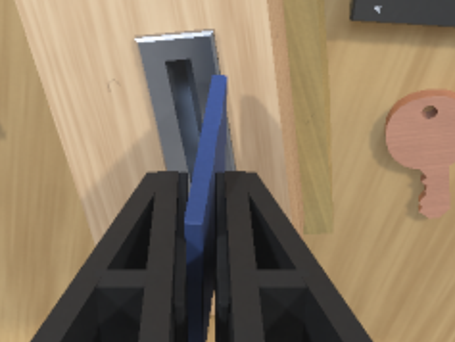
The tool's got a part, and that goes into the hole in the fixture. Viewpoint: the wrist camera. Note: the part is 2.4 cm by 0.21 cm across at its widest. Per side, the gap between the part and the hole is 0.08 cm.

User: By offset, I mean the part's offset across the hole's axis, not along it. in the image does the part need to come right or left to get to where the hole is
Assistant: left
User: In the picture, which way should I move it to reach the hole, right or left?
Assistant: left
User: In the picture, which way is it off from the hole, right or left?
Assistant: right
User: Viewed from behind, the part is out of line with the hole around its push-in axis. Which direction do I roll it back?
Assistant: Counterclockwise
